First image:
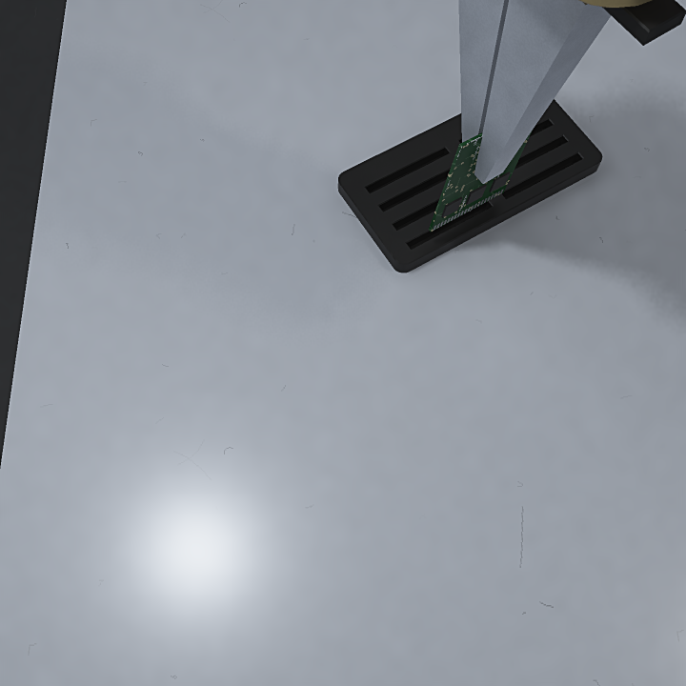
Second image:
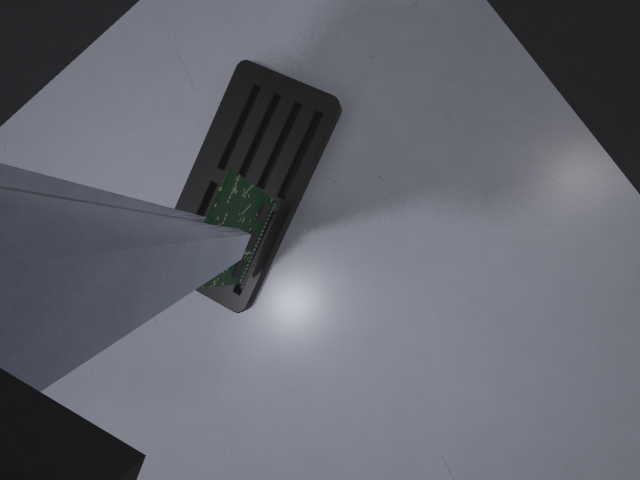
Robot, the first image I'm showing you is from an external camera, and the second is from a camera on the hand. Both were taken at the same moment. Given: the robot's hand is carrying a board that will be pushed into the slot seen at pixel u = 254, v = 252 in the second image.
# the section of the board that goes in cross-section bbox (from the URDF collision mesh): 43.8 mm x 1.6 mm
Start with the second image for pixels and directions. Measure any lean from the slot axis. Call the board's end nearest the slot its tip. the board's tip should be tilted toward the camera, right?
yes

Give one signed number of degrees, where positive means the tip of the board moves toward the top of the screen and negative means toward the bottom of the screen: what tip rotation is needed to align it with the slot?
4

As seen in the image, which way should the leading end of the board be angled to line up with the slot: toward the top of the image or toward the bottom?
top

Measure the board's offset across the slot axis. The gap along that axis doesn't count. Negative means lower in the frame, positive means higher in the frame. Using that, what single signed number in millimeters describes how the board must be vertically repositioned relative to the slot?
-5.3 mm

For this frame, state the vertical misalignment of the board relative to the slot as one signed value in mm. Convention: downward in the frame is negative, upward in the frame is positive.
+5.3 mm

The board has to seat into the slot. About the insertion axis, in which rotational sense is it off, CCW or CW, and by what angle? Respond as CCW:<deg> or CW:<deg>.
CCW:3

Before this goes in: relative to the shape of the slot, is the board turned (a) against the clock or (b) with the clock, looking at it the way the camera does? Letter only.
a

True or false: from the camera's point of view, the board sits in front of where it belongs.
True
